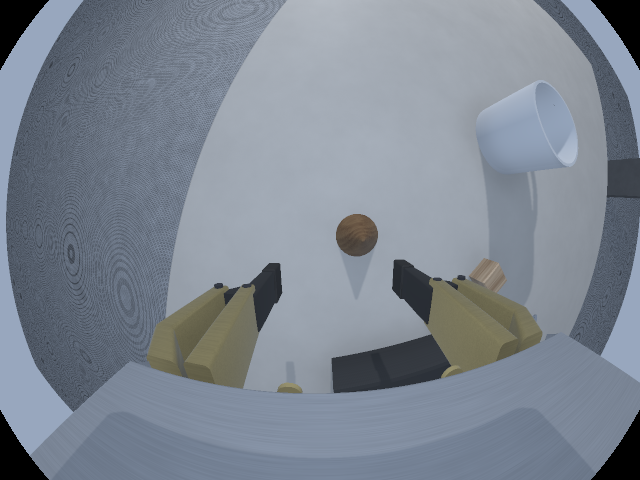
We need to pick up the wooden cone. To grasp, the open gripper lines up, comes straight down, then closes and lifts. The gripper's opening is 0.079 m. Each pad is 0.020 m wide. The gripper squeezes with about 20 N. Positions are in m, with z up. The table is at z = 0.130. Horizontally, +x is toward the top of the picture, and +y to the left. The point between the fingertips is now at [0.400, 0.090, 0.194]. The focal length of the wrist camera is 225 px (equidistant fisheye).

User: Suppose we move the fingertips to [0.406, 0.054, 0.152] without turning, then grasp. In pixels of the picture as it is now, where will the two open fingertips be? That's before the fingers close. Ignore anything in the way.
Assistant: [331, 257] and [416, 254]

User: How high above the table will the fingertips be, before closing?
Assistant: 0.022 m

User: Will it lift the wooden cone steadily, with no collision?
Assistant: No

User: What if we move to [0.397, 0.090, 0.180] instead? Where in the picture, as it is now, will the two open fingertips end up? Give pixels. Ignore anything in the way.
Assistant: [284, 277] and [387, 274]

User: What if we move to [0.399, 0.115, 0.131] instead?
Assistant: [268, 259] and [348, 257]

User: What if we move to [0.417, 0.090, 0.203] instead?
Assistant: [277, 257] and [398, 254]

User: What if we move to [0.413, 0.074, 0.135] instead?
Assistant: [309, 246] and [391, 244]

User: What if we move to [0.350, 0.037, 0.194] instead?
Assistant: [354, 339] and [445, 328]

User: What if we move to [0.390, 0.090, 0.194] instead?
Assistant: [282, 292] and [391, 288]

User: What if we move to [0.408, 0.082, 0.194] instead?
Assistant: [293, 266] and [404, 263]

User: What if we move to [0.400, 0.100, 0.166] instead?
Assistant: [276, 268] and [372, 265]
